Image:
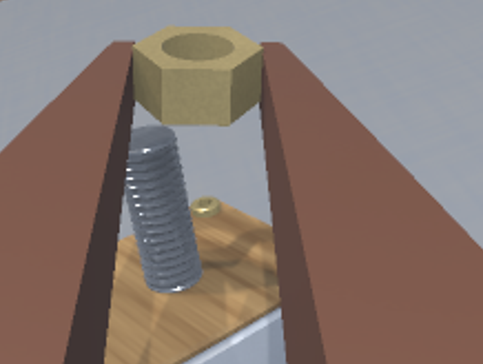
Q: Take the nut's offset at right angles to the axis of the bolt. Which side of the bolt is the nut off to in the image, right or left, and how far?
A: Right, 10.6 mm

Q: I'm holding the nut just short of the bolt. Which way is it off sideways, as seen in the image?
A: Right.

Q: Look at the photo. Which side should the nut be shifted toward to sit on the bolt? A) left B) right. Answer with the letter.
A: A

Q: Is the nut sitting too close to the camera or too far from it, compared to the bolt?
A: Too close

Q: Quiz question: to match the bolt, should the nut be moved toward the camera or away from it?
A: Away from it

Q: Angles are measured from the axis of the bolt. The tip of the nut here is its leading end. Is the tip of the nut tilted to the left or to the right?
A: The tip is tilted to the left.

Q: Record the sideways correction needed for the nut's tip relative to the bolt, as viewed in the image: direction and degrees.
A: Right, 9.6°

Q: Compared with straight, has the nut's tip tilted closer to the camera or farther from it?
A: Farther from the camera.

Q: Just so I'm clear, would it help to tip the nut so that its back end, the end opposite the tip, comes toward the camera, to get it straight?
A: No

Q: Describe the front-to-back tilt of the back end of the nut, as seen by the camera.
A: Leaning toward the camera
